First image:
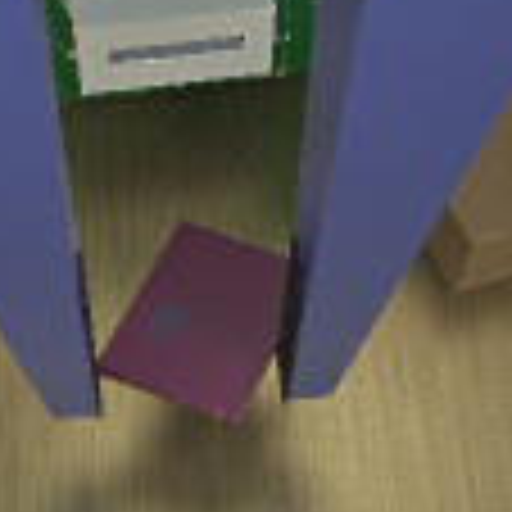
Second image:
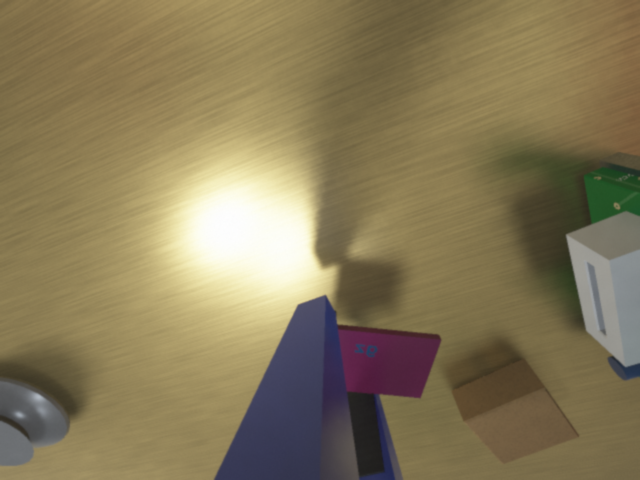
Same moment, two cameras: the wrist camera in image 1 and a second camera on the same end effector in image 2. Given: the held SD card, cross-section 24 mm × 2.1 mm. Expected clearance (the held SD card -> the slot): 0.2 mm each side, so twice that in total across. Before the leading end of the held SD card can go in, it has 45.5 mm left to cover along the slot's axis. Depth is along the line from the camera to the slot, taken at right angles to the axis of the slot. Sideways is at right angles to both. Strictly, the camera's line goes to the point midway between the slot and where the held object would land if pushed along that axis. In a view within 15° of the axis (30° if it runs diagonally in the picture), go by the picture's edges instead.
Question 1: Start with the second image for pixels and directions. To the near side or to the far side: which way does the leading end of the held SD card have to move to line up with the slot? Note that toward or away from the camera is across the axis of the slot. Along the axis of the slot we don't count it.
Near side

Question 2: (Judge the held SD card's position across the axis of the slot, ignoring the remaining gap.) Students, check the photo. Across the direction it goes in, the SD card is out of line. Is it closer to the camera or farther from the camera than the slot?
Farther

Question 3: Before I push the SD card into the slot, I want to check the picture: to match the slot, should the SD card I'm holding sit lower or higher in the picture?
higher

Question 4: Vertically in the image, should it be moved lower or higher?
Higher

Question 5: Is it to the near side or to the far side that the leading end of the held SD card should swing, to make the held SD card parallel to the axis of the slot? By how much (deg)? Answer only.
27 degrees to the near side

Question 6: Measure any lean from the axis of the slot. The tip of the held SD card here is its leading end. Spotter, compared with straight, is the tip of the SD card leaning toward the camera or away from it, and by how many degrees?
Away from the camera, 27°

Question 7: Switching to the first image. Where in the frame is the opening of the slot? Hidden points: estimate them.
(176, 51)

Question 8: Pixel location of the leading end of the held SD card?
(247, 246)

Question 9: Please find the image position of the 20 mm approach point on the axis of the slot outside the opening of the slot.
(194, 133)

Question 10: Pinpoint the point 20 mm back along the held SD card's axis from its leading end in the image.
(197, 338)

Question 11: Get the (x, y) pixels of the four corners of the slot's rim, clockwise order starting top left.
(108, 52), (244, 37), (243, 50), (109, 65)

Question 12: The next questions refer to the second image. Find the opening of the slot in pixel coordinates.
(595, 301)

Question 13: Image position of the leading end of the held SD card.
(429, 367)

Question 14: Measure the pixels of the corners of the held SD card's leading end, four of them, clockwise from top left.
(439, 334), (442, 339), (421, 398), (419, 392)

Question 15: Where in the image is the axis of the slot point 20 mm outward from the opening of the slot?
(515, 328)

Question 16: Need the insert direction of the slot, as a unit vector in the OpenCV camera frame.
[0.88, -0.41, -0.22]

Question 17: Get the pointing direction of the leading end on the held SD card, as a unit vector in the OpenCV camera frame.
[0.99, 0.10, 0.02]

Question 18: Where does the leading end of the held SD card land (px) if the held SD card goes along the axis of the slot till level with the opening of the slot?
(596, 312)

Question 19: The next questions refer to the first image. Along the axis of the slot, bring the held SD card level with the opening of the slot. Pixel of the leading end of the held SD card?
(202, 51)
